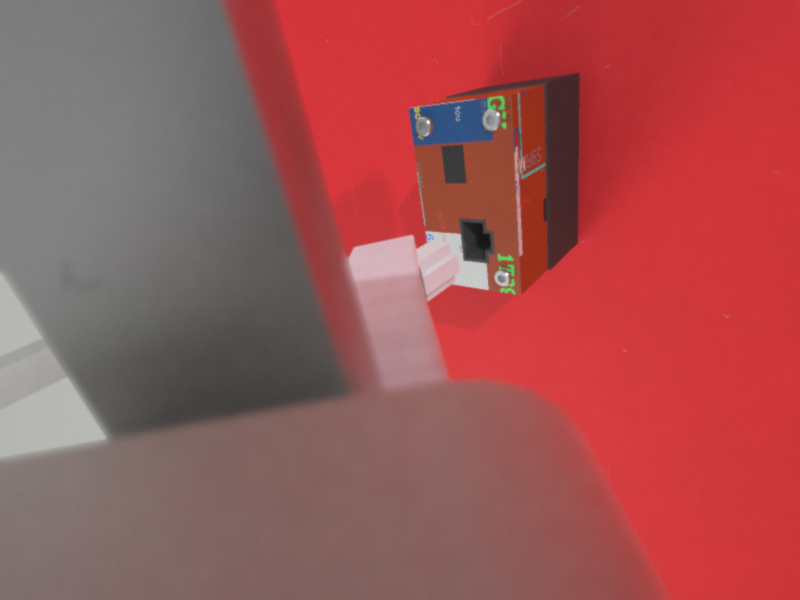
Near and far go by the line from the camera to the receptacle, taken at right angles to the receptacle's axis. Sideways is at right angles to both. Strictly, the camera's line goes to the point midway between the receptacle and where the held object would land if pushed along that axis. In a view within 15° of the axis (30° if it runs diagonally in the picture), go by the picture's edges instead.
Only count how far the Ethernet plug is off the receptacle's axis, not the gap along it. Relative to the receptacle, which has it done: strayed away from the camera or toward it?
toward
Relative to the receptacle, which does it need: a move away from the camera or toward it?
away
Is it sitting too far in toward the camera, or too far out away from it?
Too far in toward the camera
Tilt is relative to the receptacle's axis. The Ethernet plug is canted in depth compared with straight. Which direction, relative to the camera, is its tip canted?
Toward the camera
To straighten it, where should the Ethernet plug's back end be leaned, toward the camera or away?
It should be leaned toward the camera.
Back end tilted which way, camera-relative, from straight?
Away from the camera.
